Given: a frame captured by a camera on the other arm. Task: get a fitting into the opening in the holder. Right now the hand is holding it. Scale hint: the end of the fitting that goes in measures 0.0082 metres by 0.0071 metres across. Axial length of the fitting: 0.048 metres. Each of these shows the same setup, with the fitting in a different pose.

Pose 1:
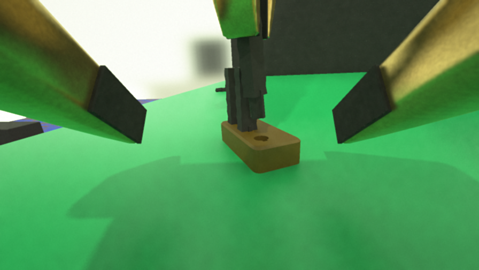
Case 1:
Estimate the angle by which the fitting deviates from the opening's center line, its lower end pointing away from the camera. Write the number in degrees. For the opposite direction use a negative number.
2
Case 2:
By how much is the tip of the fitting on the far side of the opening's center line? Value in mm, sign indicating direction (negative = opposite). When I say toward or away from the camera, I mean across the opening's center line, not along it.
3.6
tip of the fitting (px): (257, 117)
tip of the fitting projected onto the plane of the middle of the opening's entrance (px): (257, 136)

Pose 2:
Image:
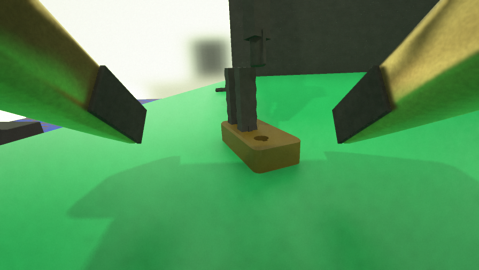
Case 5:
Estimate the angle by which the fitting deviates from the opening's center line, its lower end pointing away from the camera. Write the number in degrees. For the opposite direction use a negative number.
-10
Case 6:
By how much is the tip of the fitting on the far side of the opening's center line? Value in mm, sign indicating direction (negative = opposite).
-2.6
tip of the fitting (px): (257, 66)
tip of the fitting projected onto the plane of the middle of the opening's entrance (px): (259, 139)

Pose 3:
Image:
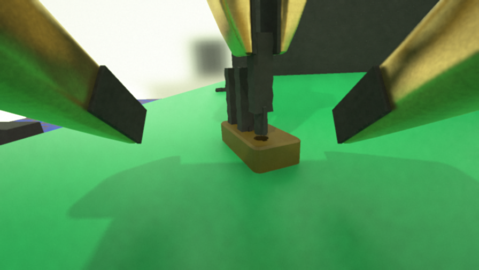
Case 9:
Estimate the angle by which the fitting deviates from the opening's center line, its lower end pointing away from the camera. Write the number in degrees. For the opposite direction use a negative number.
0
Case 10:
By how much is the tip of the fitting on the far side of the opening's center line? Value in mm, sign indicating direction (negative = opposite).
0.0
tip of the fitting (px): (261, 133)
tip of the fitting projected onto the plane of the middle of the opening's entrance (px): (261, 138)

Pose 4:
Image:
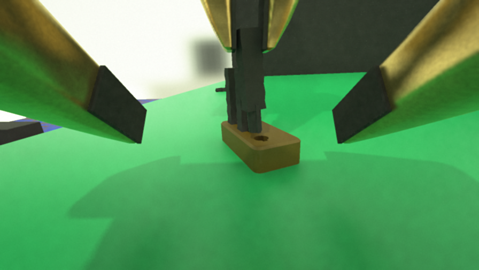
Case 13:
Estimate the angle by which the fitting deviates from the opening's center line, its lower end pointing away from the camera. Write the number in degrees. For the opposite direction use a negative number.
2
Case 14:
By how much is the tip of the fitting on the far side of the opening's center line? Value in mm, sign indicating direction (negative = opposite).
-1.7
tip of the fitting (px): (255, 130)
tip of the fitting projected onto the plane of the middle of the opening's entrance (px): (255, 139)

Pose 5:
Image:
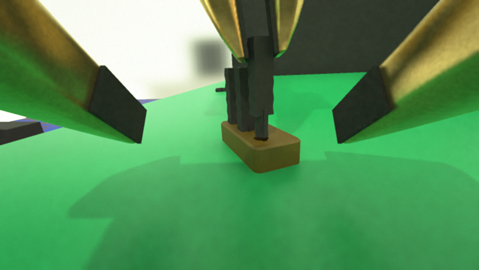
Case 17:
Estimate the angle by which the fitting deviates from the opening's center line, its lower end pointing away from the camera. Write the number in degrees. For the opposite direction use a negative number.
0
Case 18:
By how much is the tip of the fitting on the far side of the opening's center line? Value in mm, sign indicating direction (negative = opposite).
0.2
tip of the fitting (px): (261, 135)
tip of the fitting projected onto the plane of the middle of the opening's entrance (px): (261, 137)

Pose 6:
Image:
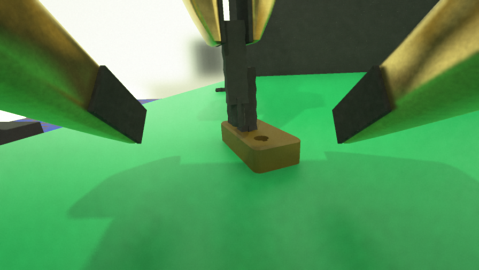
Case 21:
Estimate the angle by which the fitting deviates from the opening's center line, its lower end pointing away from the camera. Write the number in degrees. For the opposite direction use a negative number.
1
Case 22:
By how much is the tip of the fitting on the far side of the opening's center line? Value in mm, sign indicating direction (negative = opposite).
-1.0
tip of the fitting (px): (238, 125)
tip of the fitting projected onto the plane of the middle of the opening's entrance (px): (239, 139)

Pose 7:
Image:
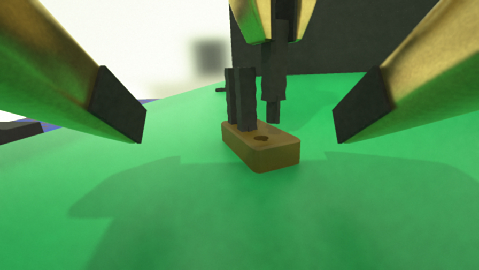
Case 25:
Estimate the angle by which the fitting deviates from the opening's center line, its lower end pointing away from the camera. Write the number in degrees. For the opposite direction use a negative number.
0
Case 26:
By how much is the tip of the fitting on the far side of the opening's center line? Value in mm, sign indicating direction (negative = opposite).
3.1
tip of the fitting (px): (272, 122)
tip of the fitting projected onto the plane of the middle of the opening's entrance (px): (272, 136)

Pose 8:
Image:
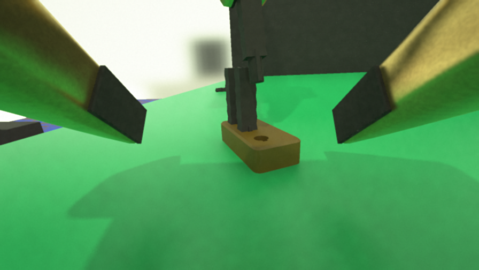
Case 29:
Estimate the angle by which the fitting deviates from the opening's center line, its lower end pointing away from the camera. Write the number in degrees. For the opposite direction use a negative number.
-11
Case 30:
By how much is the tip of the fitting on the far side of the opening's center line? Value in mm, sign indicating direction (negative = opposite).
0.9
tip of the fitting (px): (257, 82)
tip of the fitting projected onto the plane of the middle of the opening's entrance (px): (258, 137)
